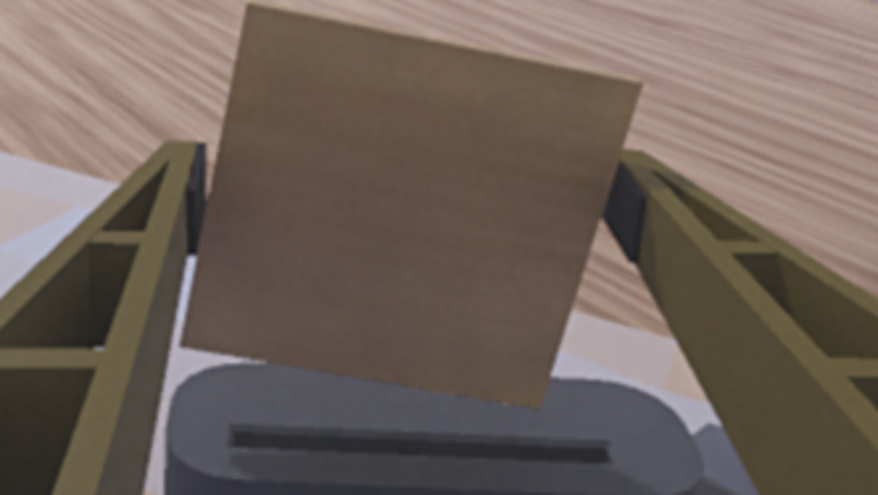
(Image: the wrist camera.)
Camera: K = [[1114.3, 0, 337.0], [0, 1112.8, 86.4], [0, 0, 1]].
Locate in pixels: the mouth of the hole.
[424, 443]

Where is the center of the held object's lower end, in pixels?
[361, 375]

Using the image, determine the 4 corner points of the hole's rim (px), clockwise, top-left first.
[234, 426], [608, 443], [615, 460], [232, 444]

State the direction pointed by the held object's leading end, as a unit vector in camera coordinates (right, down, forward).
[-0.21, 0.93, 0.30]

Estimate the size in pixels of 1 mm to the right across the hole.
8.4

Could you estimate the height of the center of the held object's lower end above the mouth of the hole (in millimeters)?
7

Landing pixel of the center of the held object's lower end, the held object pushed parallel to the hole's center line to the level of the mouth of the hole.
[357, 423]

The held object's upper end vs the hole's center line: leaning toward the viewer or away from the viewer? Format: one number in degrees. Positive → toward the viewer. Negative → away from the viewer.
-1

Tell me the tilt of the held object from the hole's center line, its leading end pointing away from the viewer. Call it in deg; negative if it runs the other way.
-1

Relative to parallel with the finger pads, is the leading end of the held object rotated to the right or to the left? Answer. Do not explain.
Left

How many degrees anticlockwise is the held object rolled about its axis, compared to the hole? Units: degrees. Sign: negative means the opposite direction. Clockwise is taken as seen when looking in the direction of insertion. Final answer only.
0

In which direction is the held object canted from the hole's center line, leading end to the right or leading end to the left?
Left

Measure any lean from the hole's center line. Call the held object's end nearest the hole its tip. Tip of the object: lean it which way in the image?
Right

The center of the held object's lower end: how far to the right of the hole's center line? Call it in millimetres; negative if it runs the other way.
-8

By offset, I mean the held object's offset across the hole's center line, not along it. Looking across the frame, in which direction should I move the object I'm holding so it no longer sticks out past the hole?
To the right.

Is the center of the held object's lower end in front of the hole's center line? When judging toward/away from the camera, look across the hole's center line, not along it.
No
